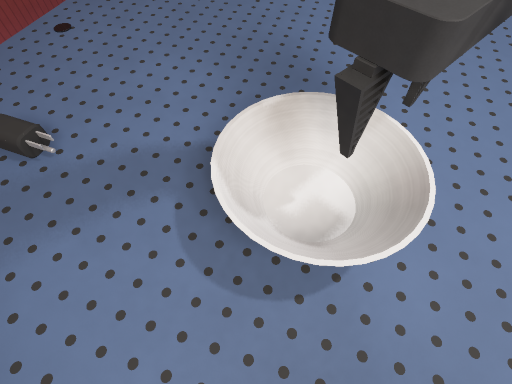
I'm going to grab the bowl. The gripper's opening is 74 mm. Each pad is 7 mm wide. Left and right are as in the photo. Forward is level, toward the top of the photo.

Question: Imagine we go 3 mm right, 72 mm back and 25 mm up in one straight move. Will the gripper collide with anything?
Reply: No
